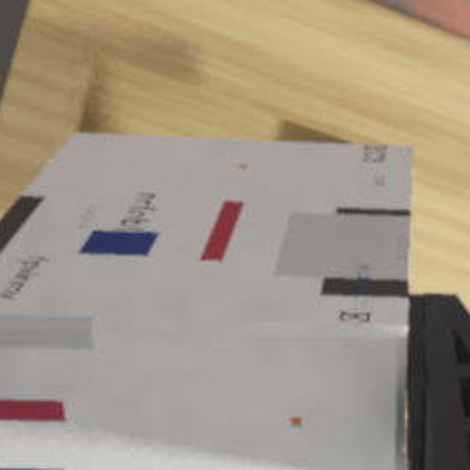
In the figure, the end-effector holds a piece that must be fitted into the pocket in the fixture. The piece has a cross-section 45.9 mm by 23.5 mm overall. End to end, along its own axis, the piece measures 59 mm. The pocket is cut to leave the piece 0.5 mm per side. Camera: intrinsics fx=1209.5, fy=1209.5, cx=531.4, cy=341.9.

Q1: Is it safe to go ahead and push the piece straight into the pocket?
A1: No. Swing the piece's back end 10° right and 7° up in the image, pivoting on its leading end. Roll it 19° clockwise, as seen from its back end. Move the piece 3 mm left and 1 mm up in the image. Then slide it straight in.
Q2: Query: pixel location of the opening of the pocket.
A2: [223, 179]
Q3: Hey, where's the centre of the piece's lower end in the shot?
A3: [250, 216]
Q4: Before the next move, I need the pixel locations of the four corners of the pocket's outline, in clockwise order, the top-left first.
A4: [95, 54], [385, 156], [337, 291], [51, 204]
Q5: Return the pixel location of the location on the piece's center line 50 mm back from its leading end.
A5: [189, 386]
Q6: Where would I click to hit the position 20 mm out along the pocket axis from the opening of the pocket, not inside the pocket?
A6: [225, 207]
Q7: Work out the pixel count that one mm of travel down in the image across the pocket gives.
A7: 6.2
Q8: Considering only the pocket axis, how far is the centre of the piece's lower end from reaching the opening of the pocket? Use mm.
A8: Can't tell exactly from nearly end-on: about 14 to 35 mm. A side view would help.
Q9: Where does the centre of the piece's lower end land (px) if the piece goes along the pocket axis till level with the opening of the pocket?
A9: [244, 181]
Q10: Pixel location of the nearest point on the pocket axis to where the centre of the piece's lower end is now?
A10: [226, 214]
